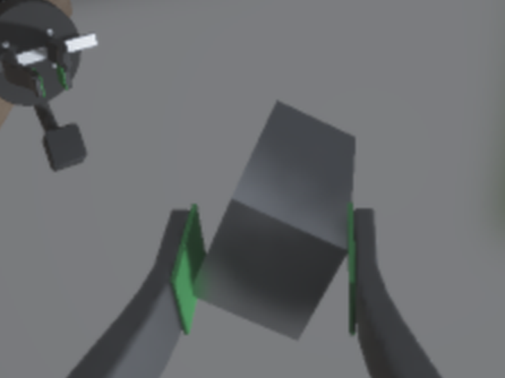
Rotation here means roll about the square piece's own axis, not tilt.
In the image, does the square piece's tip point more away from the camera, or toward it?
Away

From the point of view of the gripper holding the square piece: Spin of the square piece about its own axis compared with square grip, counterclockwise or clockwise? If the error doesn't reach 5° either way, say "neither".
Clockwise
